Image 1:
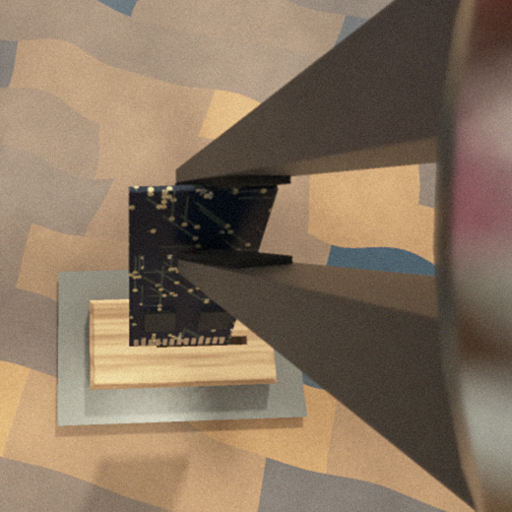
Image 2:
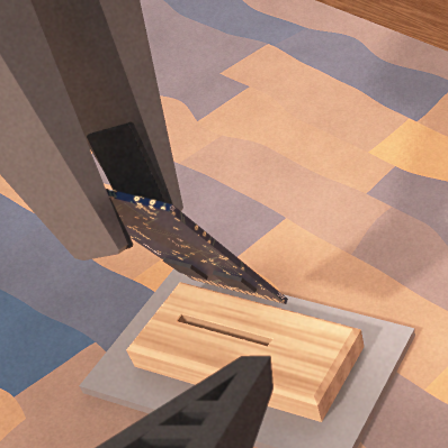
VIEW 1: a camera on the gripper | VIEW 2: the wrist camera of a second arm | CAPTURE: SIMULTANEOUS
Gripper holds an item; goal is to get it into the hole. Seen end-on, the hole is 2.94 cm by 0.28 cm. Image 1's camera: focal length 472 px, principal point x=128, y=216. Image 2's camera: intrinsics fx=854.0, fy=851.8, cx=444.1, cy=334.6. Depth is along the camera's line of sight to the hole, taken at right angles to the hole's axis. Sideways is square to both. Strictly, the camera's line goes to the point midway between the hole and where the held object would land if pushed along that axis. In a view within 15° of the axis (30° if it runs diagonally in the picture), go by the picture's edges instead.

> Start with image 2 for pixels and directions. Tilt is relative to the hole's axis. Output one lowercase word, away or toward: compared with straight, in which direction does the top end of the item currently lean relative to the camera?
toward
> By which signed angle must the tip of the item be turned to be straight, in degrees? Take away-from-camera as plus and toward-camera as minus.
-20.4°
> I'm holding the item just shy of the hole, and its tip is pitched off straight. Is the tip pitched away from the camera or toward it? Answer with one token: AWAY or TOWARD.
AWAY
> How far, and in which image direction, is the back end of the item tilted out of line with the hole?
17.8° to the left
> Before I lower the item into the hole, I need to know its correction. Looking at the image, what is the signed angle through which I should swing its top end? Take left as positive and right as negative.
-17.8°
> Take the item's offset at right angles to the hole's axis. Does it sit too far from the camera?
No.
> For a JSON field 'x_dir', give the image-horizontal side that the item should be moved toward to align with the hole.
left
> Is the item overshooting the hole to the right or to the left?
right
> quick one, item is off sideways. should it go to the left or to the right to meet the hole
to the left
